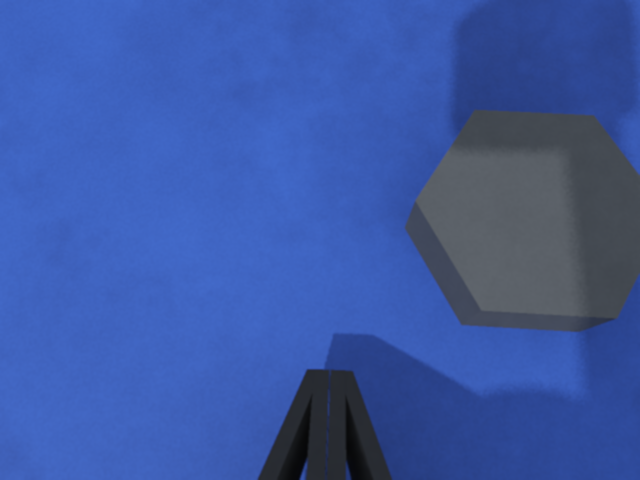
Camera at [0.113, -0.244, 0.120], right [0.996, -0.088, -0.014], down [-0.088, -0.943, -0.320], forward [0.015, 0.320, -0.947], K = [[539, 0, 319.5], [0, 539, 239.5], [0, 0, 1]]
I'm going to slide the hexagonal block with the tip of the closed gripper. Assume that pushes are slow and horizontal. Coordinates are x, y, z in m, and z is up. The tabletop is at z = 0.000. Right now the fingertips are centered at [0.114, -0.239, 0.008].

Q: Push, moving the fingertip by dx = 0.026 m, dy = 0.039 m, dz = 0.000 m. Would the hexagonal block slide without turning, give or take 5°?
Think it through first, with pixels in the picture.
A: The push goes from [329, 394] to [426, 201].
In the picture, it goes mostly up.
The center of mass is at [526, 221].
The push's line passes left of the center of mass.
Pushing up, left of the center of mass, turns it clockwise.
Answer: No.
